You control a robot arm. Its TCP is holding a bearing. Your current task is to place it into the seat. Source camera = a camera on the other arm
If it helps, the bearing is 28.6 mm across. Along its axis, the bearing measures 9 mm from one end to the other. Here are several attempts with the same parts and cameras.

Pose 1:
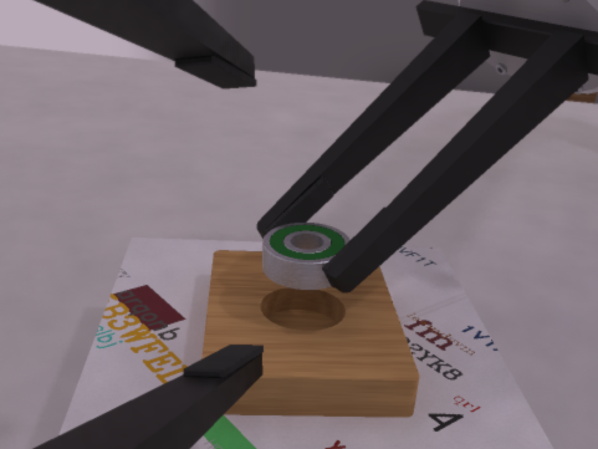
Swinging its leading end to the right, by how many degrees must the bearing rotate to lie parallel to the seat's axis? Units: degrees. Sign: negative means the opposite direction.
-2

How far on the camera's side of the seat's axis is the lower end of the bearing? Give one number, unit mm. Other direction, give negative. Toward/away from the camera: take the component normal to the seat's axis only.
+3.9

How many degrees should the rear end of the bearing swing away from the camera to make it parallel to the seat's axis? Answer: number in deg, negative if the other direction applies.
+3
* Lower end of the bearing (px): (306, 266)
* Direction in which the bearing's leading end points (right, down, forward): [-0.03, 0.90, 0.44]

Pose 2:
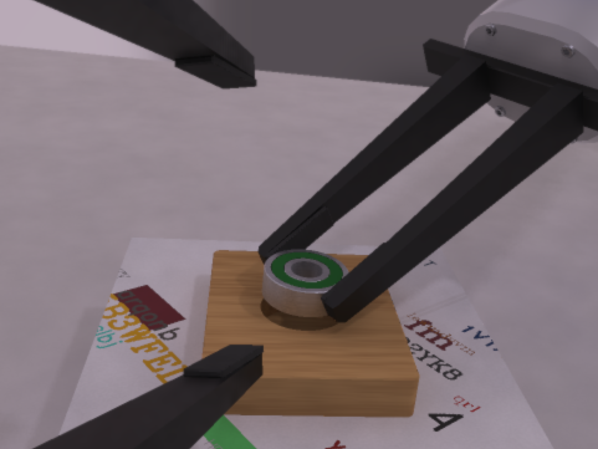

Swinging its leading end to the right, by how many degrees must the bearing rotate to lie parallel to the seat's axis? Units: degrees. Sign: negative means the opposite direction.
+2

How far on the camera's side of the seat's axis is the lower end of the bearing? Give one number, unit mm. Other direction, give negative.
-0.2

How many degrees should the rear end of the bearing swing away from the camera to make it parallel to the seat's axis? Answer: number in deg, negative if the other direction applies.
+2
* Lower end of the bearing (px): (303, 293)
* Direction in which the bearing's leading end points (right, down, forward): [-0.11, 0.89, 0.44]

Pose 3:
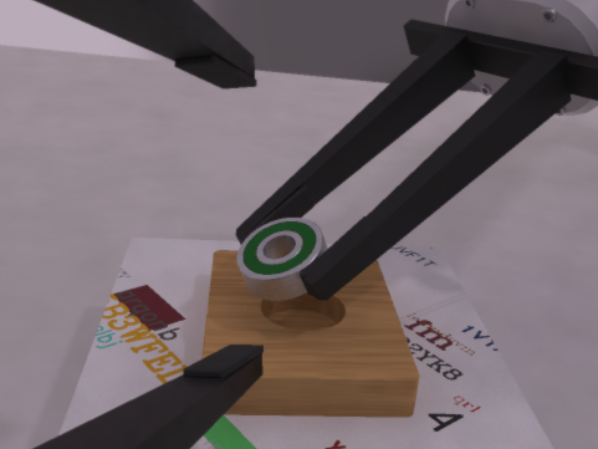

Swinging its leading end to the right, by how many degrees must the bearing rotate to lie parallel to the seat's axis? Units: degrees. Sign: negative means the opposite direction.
-20

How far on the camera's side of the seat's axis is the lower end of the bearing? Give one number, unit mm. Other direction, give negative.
+6.5

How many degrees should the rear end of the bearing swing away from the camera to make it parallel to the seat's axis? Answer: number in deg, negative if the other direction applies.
+17
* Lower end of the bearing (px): (288, 267)
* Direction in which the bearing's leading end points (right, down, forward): [0.28, 0.74, 0.61]

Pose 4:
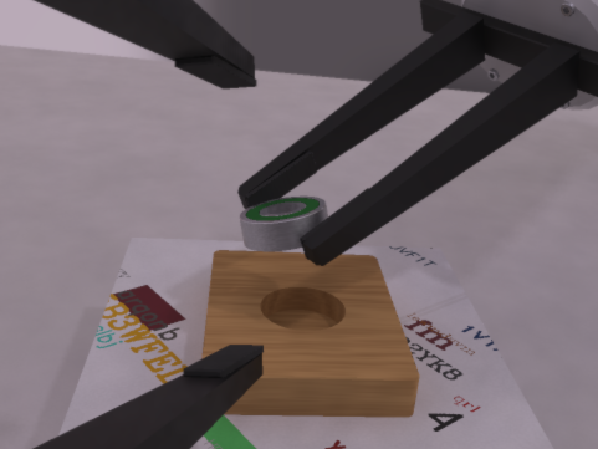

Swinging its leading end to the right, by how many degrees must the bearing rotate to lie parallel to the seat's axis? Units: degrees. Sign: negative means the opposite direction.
-13

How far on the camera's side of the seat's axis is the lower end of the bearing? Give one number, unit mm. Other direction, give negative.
-0.8

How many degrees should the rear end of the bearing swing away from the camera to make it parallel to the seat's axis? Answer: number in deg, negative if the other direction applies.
-6
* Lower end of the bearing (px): (287, 236)
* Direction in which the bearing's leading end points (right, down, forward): [0.15, 0.94, 0.29]

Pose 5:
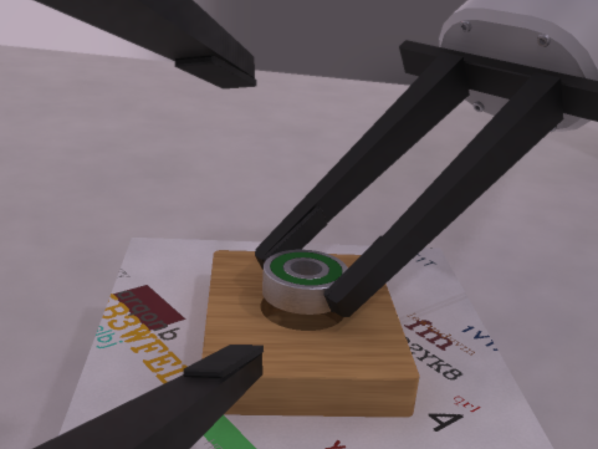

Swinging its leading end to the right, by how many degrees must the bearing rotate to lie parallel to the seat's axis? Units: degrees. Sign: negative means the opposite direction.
0

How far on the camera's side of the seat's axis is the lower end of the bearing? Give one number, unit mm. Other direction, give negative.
0.0

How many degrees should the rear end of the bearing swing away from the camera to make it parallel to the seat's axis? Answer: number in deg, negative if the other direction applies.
0
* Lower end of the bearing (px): (304, 292)
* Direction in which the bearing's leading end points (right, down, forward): [-0.07, 0.91, 0.40]

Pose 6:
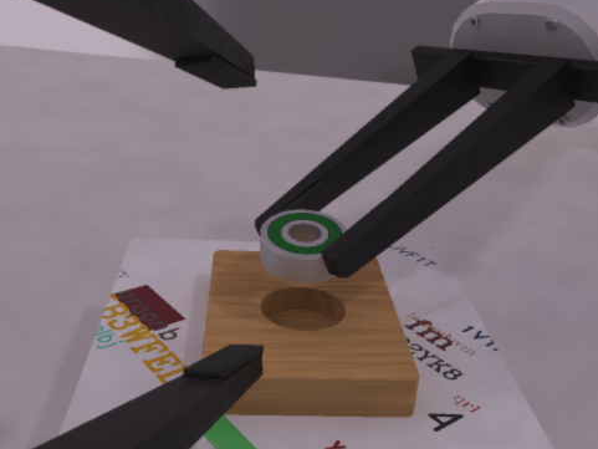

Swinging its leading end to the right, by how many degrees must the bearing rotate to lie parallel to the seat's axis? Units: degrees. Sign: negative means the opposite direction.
0

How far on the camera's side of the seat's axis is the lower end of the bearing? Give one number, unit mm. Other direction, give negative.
+1.6

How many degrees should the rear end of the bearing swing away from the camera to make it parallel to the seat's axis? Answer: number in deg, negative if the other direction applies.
+9
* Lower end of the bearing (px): (303, 256)
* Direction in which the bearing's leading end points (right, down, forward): [-0.05, 0.84, 0.54]

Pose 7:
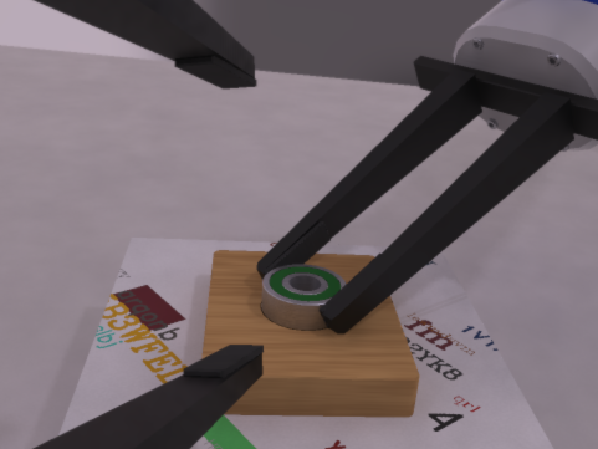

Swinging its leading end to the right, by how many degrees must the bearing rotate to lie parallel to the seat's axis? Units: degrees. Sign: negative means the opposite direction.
0

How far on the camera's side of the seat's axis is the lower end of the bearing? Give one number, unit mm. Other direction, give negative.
0.0

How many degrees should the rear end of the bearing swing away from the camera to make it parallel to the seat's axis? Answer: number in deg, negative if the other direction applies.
0
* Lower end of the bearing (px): (303, 307)
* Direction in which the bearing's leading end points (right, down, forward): [-0.07, 0.91, 0.40]

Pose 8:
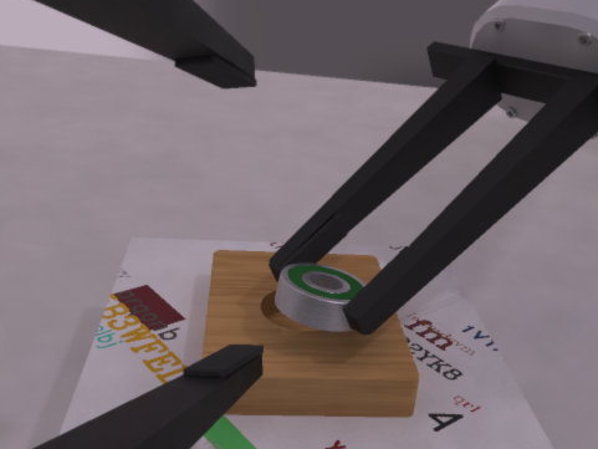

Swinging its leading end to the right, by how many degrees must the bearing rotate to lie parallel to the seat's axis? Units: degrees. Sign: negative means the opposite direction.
+8

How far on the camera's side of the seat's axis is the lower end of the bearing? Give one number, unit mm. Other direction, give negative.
+18.2

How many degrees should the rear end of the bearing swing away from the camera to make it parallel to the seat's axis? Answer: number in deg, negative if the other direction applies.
-6
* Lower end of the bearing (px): (319, 308)
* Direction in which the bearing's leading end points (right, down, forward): [-0.22, 0.93, 0.30]
